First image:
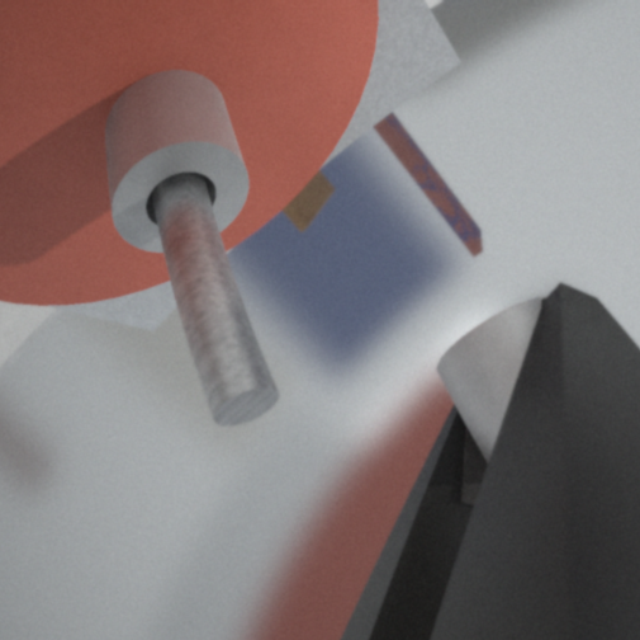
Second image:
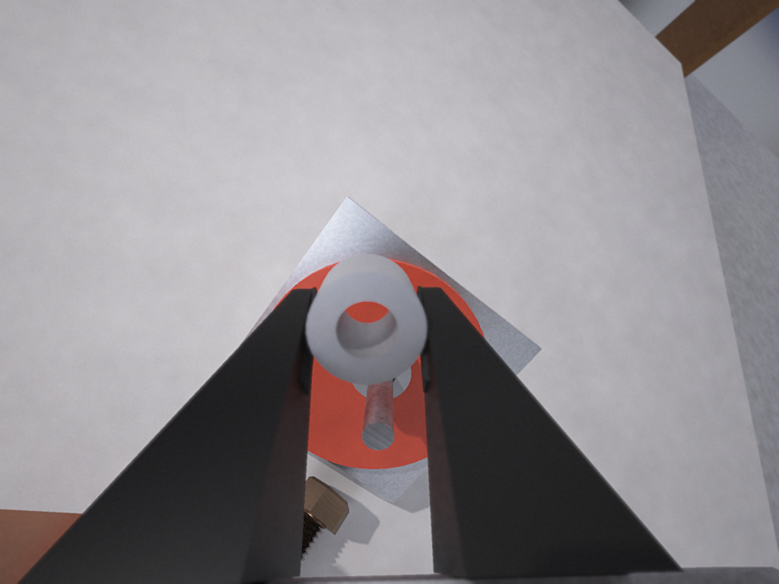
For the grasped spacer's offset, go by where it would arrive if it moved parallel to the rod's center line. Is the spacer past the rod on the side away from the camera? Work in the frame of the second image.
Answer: No
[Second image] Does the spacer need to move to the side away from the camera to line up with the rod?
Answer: Yes
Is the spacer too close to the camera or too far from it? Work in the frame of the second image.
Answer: Too close
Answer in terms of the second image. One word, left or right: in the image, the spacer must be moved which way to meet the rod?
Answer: right
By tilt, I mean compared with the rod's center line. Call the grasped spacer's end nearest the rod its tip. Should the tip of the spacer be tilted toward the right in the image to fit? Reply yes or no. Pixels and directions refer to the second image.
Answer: yes
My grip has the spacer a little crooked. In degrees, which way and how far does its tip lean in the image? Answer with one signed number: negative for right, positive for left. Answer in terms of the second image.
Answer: 3°
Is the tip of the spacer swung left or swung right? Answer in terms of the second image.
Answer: It's swung left.
